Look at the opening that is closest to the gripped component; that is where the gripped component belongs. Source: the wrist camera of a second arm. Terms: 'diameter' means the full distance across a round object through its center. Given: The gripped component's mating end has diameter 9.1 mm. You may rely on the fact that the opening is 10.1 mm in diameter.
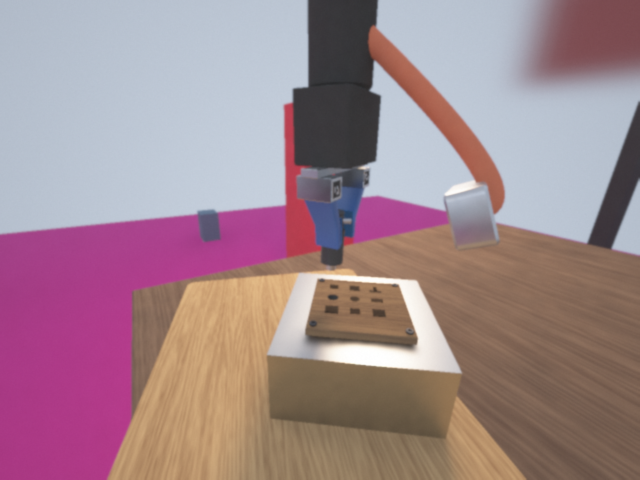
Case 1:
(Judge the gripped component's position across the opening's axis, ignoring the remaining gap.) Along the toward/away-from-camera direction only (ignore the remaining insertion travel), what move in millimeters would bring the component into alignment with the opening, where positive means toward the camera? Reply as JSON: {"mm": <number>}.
{"mm": 4}

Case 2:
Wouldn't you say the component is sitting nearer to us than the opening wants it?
No

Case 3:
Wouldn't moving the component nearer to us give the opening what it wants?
Yes

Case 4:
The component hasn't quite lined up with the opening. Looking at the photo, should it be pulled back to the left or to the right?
It should be pulled back to the right.

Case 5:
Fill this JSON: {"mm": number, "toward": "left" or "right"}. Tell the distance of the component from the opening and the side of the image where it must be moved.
{"mm": 3, "toward": "right"}
